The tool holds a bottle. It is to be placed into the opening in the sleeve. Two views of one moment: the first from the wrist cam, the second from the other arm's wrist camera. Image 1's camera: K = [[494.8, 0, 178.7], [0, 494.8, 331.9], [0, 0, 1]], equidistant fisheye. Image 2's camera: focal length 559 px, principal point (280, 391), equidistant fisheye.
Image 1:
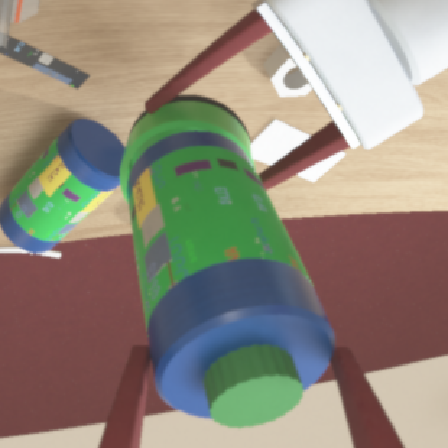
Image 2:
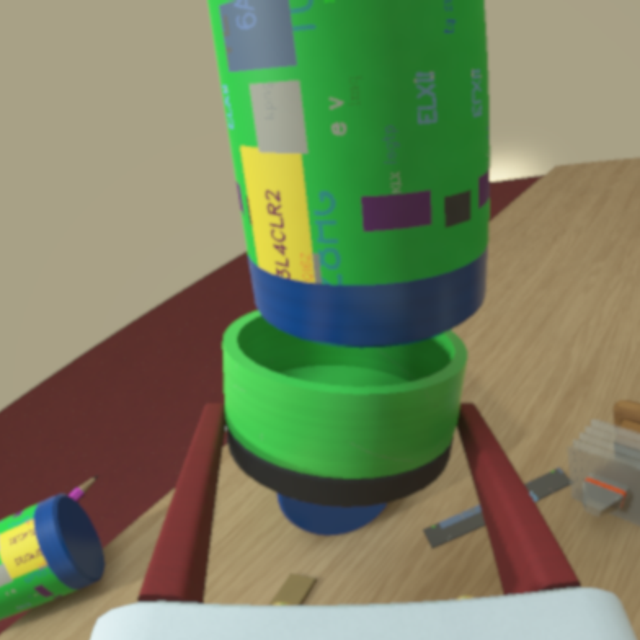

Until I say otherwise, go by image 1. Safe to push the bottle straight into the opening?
No. Swing the bottle's tail end 11° left, pivoting on its leading end. Shift the bottle 1 mm left and 8 mm farther from the camera. Then guide it straight in.
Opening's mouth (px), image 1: (187, 181)
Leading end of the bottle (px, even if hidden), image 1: (190, 185)
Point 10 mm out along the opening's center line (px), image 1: (187, 191)
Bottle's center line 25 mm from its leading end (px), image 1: (200, 214)
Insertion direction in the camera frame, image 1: [0.04, -0.76, 0.64]
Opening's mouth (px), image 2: (346, 337)
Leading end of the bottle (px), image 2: (370, 292)
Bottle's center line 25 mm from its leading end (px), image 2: (365, 205)
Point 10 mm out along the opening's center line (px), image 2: (348, 305)
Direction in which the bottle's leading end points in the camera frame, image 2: [0.12, 0.81, 0.57]
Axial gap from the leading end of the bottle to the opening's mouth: 16 mm
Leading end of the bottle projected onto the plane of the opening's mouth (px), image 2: (366, 346)
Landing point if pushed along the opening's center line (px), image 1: (191, 168)
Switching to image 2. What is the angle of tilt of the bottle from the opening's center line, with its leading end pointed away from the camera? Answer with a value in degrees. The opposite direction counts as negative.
9
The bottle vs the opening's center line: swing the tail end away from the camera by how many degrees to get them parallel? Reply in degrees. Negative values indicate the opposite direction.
9
